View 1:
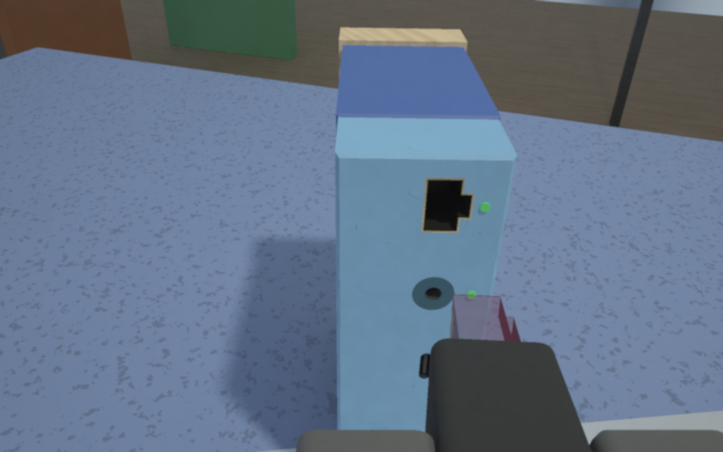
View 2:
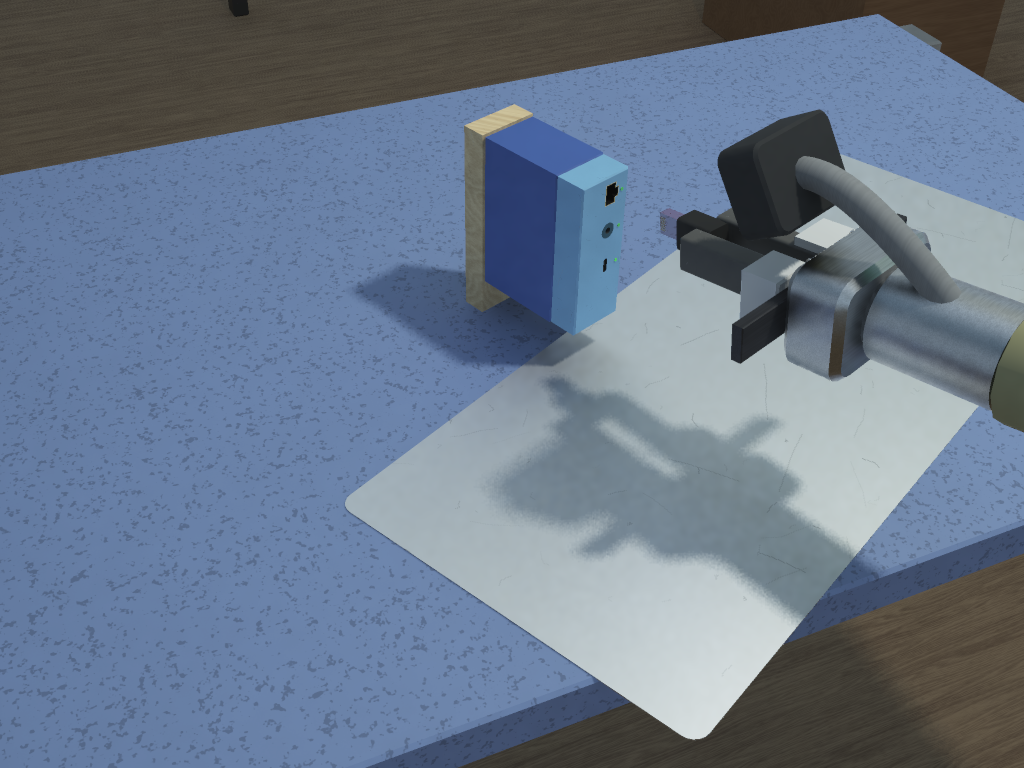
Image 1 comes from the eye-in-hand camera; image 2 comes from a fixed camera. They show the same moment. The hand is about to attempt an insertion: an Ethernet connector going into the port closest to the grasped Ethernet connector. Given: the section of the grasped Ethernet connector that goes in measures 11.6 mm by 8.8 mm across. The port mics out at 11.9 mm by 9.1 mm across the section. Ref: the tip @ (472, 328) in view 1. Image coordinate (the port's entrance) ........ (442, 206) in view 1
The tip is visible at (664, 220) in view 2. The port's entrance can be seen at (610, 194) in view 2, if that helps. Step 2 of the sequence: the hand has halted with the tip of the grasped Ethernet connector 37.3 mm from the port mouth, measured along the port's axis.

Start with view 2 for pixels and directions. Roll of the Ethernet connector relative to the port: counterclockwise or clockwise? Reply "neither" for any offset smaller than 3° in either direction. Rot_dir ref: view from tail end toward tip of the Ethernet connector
neither

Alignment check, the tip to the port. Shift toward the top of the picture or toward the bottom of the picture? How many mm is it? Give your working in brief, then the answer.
Tip at (664, 220), port at (610, 194)
Gap along the axis ≈ 37.3 mm
Pushed straight in, it lands at (610, 192)
Its miss has a component of 1.9 px toward the top of the picture
Scale that way ≈ 1.93 px/mm
Offset = 1.9 / 1.93 = 1.0 mm
Final answer: 1.0 mm down

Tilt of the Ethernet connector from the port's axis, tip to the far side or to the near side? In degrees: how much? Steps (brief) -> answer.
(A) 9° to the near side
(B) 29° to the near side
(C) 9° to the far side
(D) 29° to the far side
Tip at (664, 220)
10 mm back along its center line: (678, 226)
If it were straight, that would be at (679, 228)
The difference has a component of 1.5 px to the near side
At about 1.01 px/mm, that's 1.5 / 1.01 = 1.5 mm
Its tail end leans asin(1.5 / 10) = 9° that way, so its tip points to the far side
Final answer: C

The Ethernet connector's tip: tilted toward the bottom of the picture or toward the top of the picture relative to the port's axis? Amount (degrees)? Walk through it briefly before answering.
Tip at (664, 220)
10 mm back along its center line: (678, 226)
If it were straight, that would be at (679, 228)
The difference has a component of 1.4 px toward the top of the picture
At about 2.02 px/mm, that's 1.4 / 2.02 = 0.7 mm
Its tail end leans asin(0.7 / 10) = 4° that way, so its tip points toward the bottom of the picture
Final answer: 4° down

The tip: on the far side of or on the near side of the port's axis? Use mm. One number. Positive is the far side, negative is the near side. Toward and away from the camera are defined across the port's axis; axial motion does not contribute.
-0.9

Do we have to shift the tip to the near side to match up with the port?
no
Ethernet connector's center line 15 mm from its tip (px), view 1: (485, 399)
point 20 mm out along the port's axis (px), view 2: (639, 209)
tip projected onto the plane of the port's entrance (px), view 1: (442, 200)
